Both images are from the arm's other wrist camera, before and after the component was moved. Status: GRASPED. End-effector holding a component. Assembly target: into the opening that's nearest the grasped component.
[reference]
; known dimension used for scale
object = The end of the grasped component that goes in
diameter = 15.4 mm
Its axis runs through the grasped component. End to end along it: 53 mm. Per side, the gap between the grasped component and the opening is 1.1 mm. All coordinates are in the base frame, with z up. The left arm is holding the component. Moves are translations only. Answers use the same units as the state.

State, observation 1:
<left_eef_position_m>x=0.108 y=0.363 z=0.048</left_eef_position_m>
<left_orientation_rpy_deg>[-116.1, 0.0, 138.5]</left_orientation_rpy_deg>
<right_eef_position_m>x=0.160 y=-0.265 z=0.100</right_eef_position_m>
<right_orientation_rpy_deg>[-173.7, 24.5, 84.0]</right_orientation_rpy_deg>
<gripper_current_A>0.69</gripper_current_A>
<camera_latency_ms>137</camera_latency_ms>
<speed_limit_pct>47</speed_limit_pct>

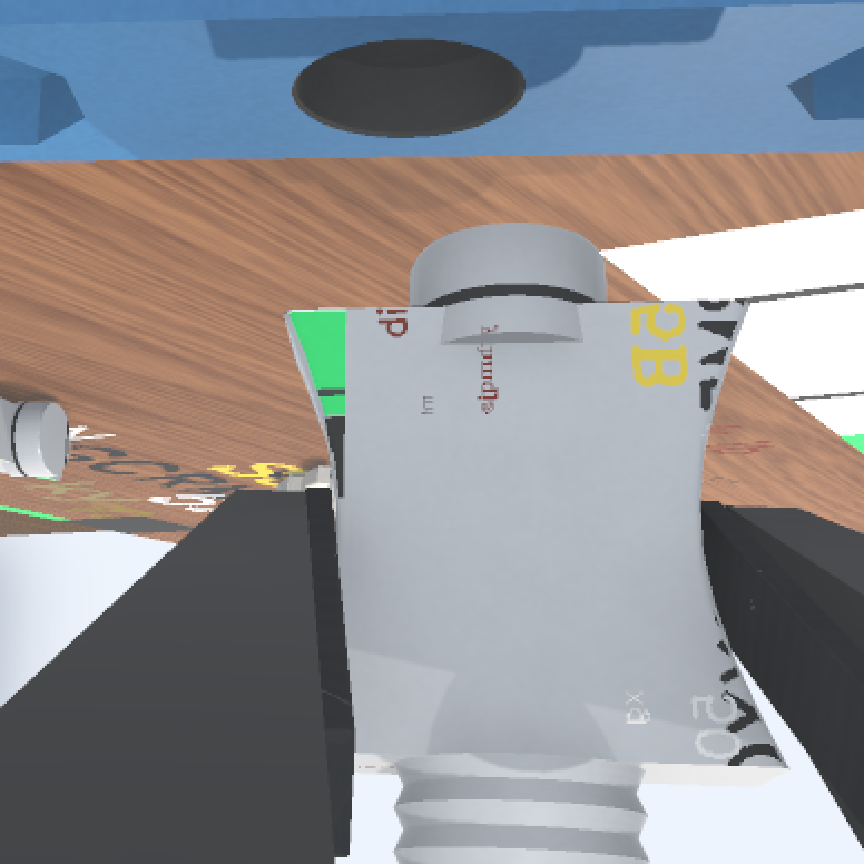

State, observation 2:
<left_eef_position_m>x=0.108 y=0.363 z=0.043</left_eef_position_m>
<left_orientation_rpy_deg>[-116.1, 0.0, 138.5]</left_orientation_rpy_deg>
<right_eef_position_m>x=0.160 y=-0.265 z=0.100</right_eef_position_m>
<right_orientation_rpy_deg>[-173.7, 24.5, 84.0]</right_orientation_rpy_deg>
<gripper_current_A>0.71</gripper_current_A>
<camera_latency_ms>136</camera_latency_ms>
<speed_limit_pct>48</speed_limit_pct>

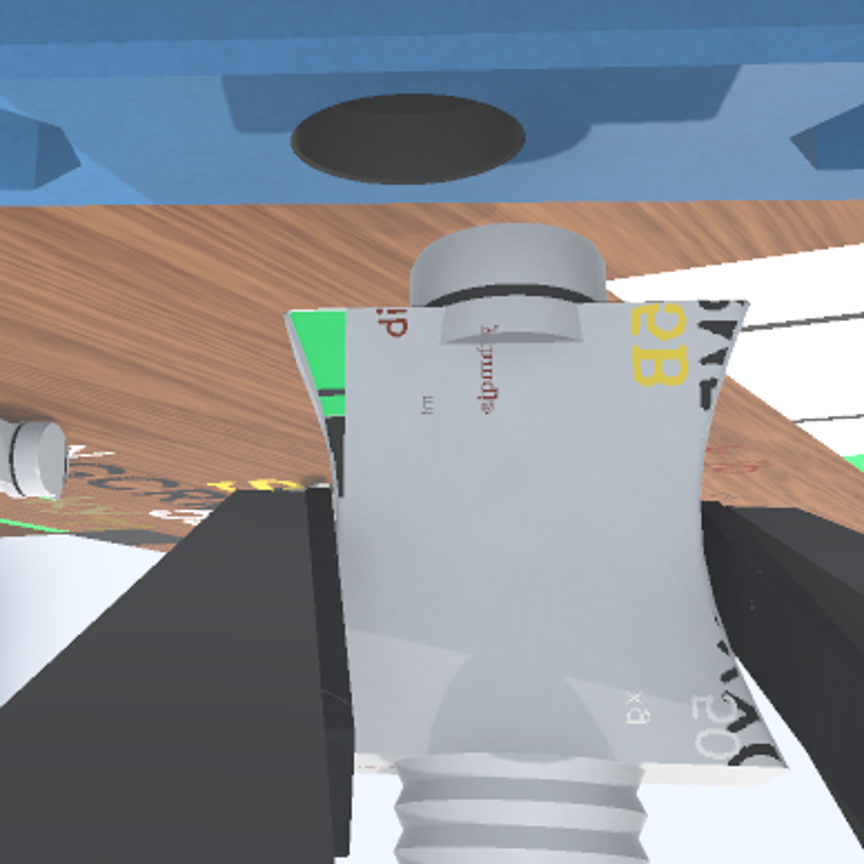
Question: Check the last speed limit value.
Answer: 48%

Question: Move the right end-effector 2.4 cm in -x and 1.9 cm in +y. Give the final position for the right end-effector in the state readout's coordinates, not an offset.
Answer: x=0.136 y=-0.246 z=0.100

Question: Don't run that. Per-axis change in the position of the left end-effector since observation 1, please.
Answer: x=0.000 y=0.000 z=-0.005
